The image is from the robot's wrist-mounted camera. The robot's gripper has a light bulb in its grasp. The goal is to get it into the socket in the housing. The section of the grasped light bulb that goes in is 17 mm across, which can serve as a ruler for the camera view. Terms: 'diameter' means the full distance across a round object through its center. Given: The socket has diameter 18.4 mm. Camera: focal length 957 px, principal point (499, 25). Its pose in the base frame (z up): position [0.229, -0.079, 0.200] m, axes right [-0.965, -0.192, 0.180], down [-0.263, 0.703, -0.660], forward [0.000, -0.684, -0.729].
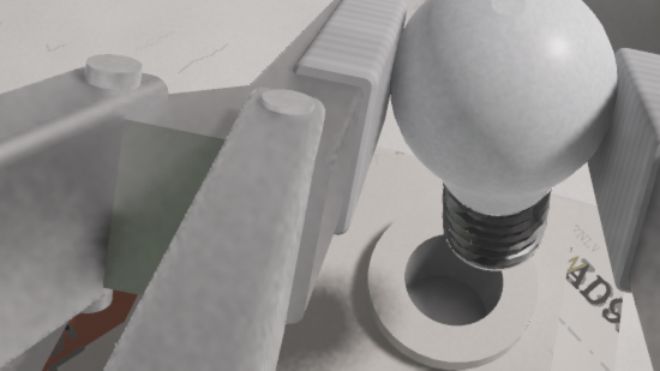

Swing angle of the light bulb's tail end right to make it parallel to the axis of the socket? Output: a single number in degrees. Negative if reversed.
8
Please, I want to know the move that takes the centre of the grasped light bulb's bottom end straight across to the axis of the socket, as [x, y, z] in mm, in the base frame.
[3.5, -3.2, 0.0]
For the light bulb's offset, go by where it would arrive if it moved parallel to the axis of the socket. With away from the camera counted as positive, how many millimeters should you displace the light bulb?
2.9 mm
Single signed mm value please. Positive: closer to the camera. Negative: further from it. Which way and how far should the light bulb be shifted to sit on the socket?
-2.9
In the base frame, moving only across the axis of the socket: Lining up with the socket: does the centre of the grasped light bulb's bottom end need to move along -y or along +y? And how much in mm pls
3.2 mm -y
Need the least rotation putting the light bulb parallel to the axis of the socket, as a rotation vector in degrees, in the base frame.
[0, -8, 0]
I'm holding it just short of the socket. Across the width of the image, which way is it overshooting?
To the right.
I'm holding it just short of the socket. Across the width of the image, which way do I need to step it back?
To the left.
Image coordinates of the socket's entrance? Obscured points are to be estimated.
(454, 278)
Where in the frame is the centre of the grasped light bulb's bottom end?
(494, 227)
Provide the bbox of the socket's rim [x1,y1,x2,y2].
[405, 233, 503, 325]
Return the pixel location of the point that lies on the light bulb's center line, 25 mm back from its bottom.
(500, 133)
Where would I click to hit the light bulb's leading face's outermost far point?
(506, 188)
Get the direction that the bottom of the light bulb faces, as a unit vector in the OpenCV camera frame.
[-0.04, 0.69, 0.72]
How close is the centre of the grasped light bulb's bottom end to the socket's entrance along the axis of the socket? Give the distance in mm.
25.8 mm
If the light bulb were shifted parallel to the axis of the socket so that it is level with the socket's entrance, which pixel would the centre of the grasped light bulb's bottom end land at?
(469, 298)
